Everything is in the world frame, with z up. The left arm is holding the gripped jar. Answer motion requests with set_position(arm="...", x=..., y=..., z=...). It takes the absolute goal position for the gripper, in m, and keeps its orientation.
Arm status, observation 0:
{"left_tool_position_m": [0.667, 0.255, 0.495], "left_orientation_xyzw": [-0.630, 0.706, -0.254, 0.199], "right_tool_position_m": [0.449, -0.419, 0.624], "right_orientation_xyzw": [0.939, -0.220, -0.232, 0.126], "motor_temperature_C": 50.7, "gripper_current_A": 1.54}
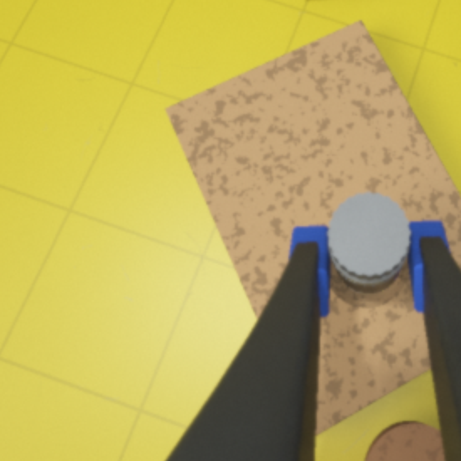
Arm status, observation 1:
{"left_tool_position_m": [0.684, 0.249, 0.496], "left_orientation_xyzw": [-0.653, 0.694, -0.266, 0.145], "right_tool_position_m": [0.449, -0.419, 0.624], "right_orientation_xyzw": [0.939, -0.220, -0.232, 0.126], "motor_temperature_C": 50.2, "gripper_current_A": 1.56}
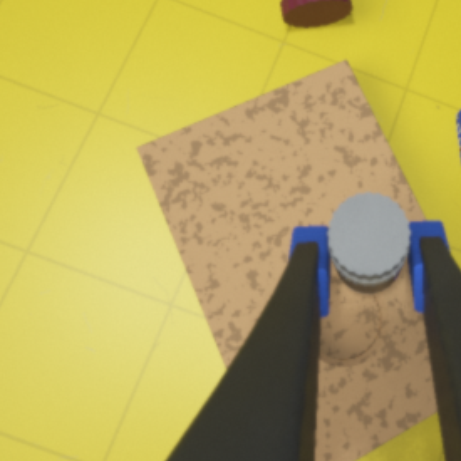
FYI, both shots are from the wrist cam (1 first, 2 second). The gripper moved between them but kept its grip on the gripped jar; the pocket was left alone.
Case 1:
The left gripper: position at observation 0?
[0.667, 0.255, 0.495]

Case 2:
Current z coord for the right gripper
0.624 m

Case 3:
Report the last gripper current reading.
1.56 A
